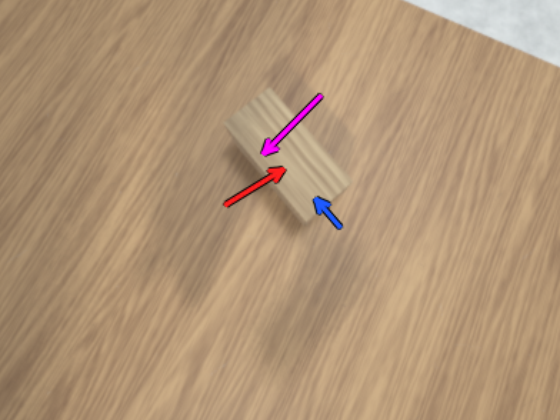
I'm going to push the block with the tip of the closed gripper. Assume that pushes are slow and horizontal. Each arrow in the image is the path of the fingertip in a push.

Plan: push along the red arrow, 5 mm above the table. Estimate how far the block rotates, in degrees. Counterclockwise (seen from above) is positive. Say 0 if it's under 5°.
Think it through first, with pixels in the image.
The push goes from (226, 204) to (282, 169).
In the image, it goes mostly right.
The center of mass is at (287, 160). Projected to the push's height, it's at (288, 166).
The push's line passes through the center of mass.
Pushing right, through the center of mass, slides it with almost no turn.
Answer: 0
